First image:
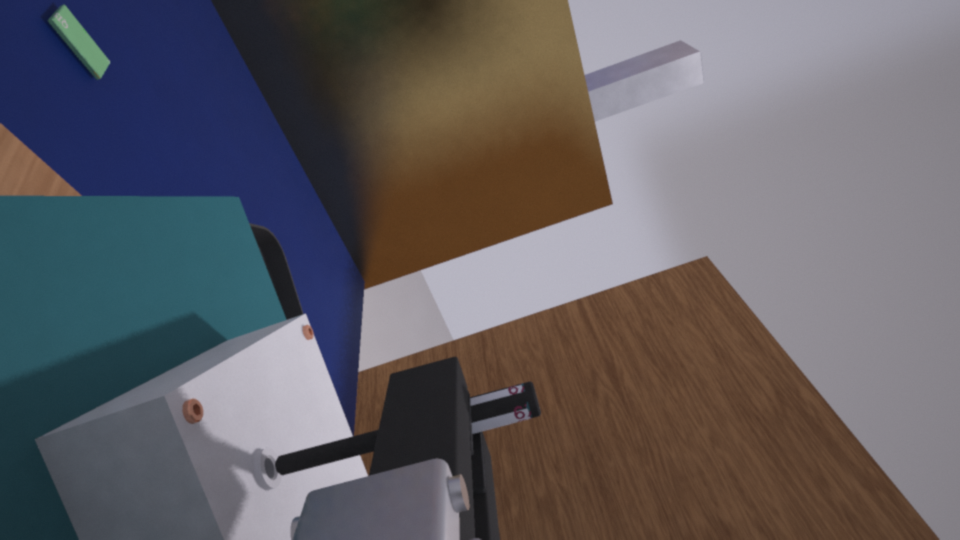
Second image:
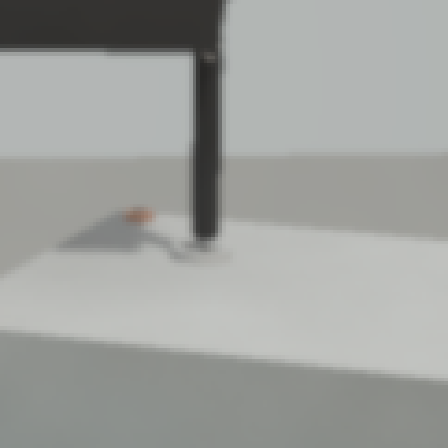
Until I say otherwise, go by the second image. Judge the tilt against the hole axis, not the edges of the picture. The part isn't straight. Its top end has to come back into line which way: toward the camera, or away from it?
away
